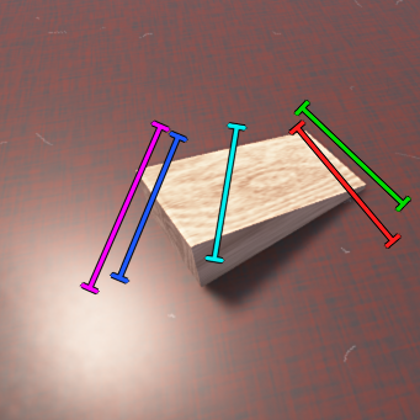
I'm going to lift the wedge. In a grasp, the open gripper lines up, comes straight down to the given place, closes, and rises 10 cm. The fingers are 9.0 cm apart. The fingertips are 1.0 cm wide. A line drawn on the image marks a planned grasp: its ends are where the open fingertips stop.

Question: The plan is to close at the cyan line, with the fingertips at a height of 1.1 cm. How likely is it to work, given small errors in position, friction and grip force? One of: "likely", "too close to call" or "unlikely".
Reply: unlikely
